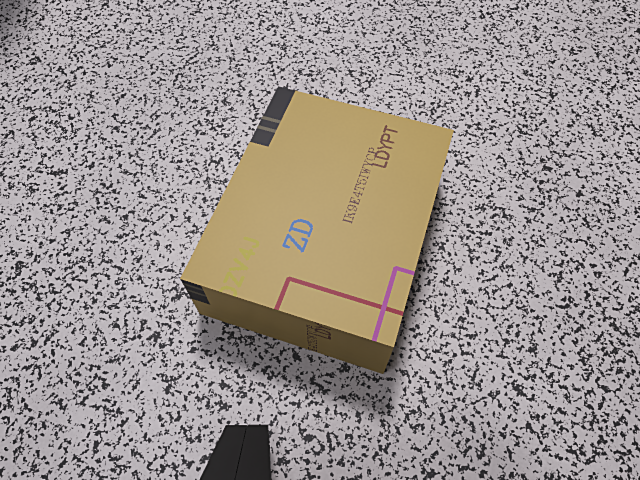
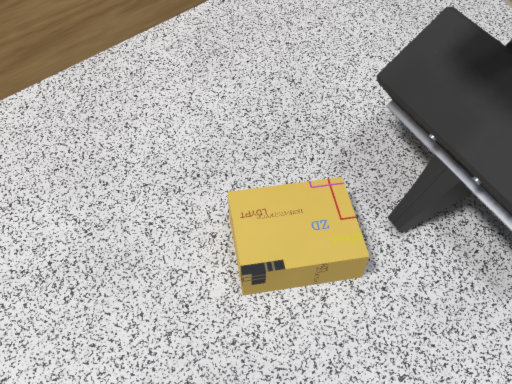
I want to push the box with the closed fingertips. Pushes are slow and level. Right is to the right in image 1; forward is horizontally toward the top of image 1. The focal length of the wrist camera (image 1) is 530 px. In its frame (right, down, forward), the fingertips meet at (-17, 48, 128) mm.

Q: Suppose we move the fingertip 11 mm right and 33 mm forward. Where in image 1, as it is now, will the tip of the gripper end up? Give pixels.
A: (296, 309)

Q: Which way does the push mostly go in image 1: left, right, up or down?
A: up

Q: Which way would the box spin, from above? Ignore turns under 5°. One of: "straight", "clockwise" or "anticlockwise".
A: straight
